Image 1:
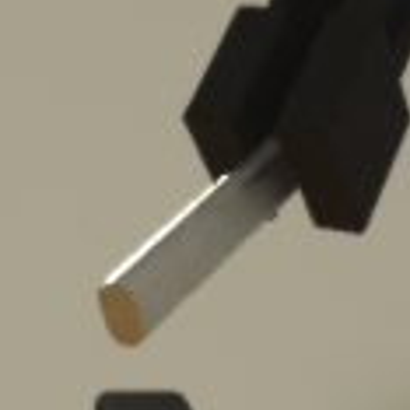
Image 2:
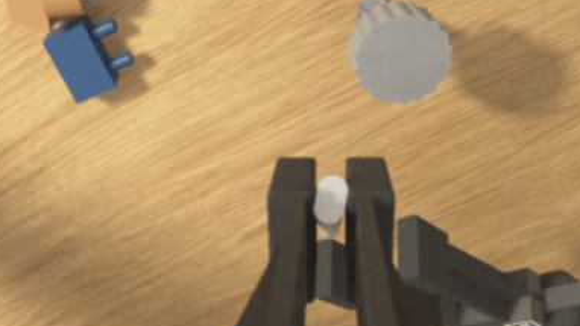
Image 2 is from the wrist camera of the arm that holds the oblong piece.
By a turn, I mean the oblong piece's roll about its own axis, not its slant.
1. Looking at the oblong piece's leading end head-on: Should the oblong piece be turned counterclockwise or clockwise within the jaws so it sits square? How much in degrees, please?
clockwise, 9°

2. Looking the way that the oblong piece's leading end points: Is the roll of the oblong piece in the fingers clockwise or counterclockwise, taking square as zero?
clockwise

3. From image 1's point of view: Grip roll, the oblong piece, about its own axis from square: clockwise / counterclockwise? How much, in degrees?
counterclockwise, 9°

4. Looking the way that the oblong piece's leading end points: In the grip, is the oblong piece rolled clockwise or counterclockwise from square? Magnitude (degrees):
clockwise, 9°
